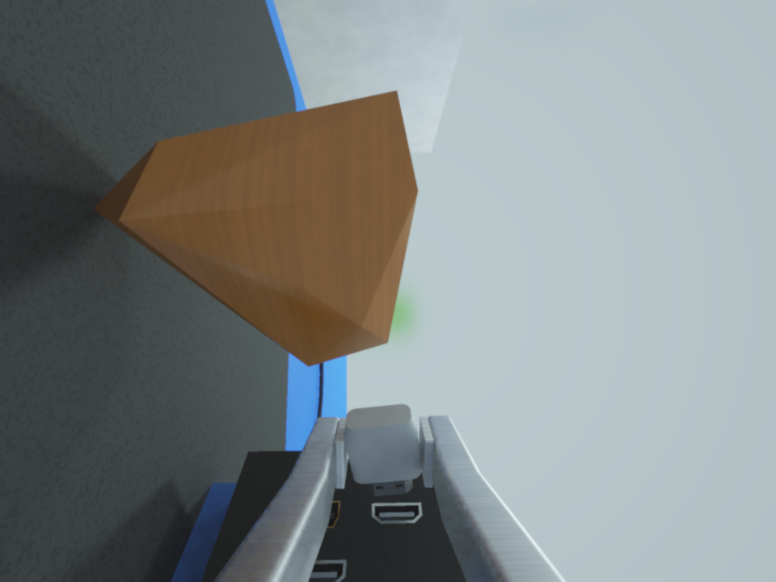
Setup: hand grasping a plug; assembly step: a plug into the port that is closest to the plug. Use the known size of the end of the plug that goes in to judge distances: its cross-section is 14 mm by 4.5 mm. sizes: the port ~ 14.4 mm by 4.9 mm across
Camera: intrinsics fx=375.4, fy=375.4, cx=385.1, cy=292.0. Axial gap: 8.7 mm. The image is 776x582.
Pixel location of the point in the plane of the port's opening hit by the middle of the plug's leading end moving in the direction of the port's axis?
(390, 506)
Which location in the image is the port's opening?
(396, 513)
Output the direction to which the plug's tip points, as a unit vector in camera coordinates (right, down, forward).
[0.11, 0.88, 0.46]
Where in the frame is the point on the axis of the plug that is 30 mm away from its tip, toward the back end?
(378, 420)
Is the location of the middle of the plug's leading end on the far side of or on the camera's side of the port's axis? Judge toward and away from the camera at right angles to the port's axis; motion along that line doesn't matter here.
far side
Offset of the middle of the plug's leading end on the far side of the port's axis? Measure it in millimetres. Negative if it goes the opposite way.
+2.2
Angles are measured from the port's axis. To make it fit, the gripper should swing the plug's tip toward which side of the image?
Left
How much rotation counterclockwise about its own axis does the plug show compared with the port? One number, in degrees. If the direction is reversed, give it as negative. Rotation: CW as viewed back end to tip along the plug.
0
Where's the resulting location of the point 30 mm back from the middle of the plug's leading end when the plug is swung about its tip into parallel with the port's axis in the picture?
(391, 419)
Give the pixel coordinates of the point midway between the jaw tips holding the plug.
(383, 437)
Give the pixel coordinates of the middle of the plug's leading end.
(390, 488)
